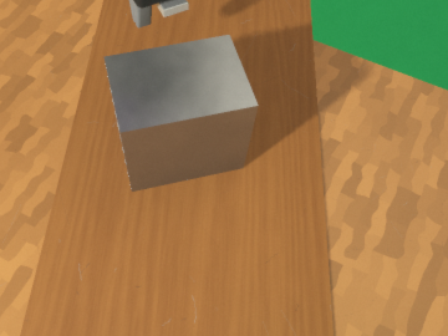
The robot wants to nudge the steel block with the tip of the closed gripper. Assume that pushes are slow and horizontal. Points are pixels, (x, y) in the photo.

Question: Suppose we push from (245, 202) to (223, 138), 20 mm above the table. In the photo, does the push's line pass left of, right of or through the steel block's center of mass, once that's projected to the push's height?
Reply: Right of it

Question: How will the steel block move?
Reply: It slides, and turns counterclockwise by about 25° (seen from above).
